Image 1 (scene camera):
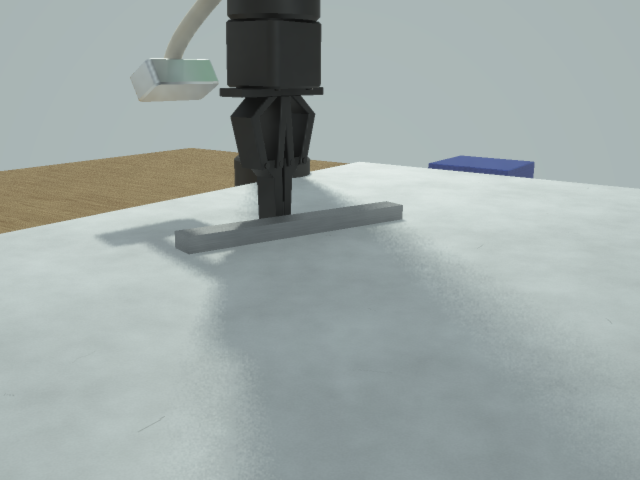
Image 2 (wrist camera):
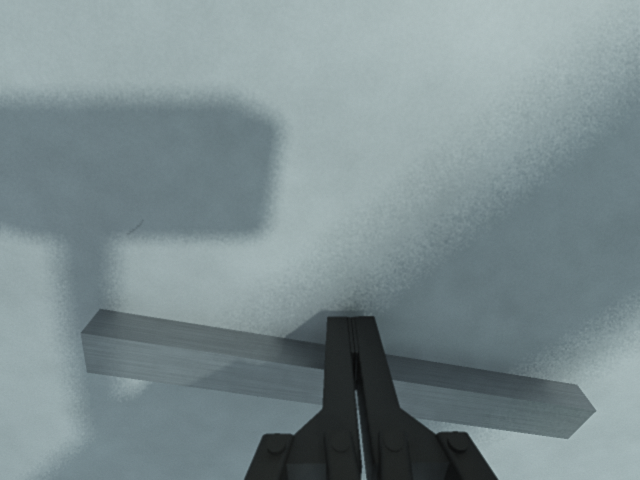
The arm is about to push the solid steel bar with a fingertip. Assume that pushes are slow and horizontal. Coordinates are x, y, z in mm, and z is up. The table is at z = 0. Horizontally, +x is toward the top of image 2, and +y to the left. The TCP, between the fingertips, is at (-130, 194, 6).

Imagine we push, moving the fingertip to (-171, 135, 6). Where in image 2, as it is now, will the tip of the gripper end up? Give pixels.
(485, 405)

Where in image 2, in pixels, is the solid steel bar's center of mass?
(352, 379)

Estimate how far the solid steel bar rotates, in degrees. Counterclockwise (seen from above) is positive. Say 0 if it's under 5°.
-9
